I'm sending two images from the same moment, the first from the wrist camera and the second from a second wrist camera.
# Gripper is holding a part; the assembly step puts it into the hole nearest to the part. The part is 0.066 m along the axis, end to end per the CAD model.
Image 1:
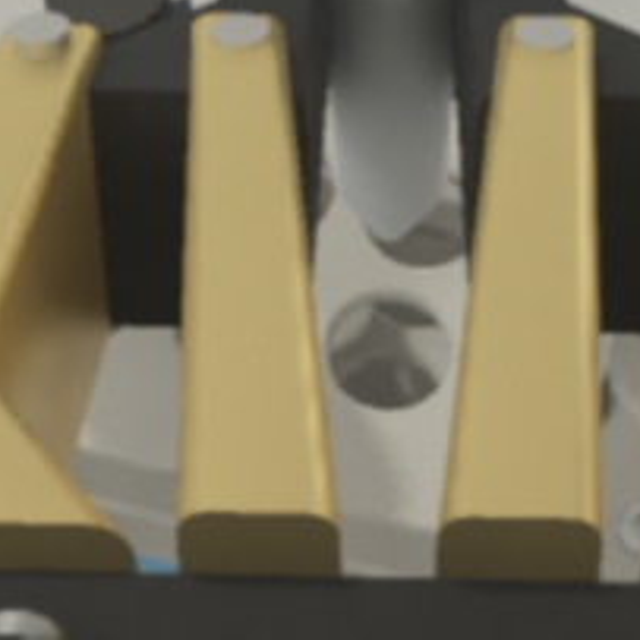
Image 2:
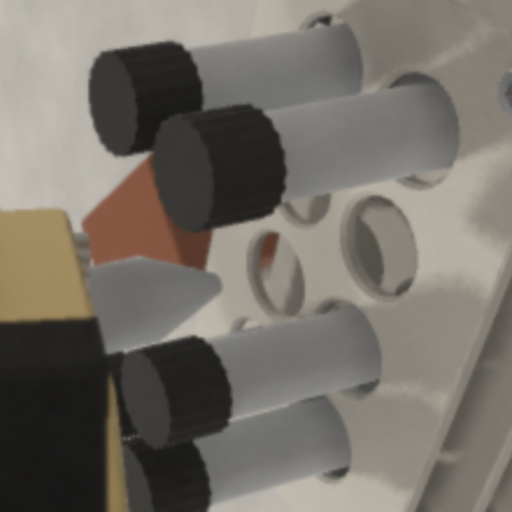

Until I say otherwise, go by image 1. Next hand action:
It's lined up and straight, so push it straight in.
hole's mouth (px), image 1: (389, 348)
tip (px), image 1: (389, 229)
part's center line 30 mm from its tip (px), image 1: (391, 67)
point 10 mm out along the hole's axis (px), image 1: (389, 309)
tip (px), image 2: (216, 283)
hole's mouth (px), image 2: (376, 247)
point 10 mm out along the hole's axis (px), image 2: (321, 259)
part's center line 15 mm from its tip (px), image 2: (123, 304)
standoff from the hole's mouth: 28 mm
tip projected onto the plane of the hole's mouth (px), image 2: (376, 247)
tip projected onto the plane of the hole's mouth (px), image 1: (389, 348)

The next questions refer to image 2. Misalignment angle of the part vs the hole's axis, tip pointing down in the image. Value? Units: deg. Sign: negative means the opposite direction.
0

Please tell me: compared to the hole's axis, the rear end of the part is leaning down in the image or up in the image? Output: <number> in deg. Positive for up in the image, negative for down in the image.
0

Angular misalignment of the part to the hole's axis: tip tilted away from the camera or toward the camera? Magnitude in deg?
0 degrees
